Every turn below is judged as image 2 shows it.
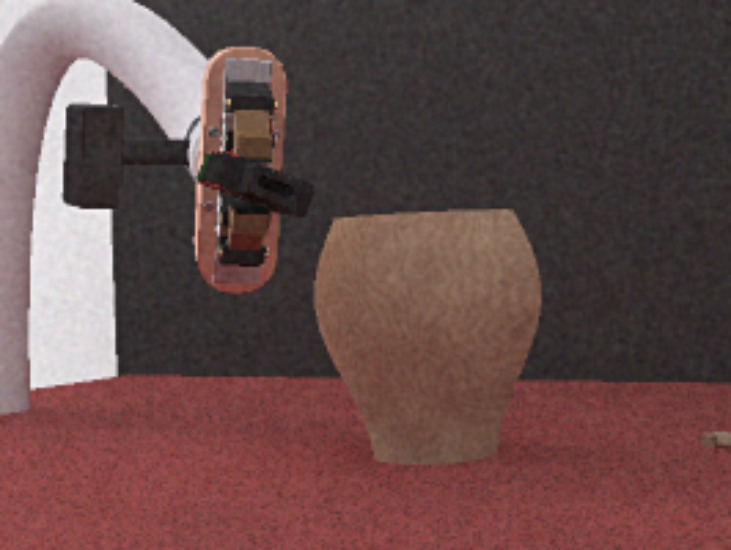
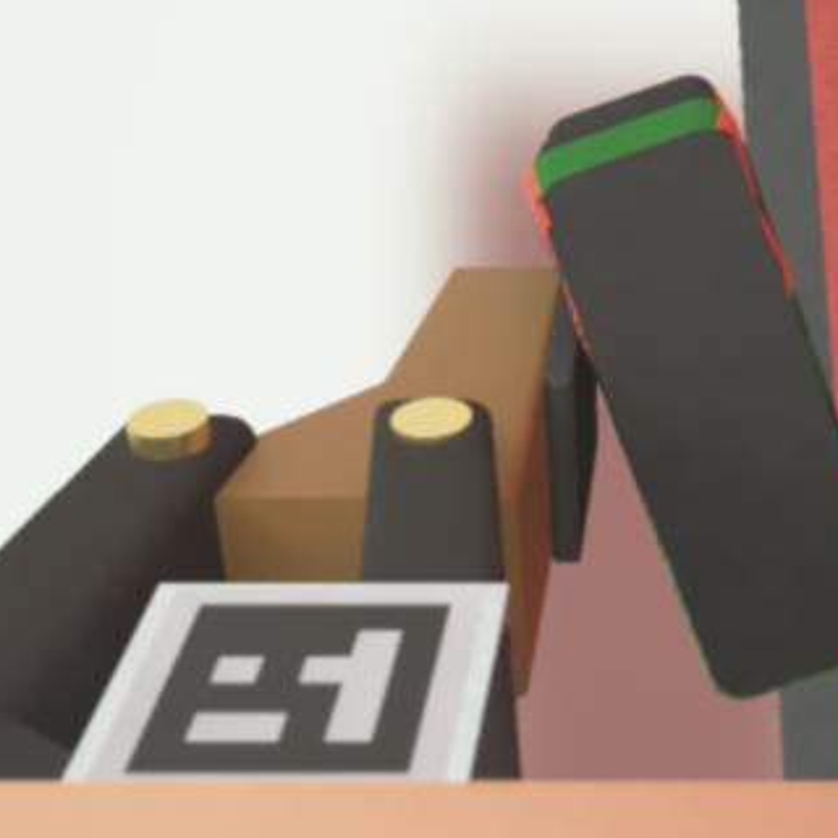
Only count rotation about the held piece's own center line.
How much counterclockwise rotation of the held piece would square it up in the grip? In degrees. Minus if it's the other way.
-19
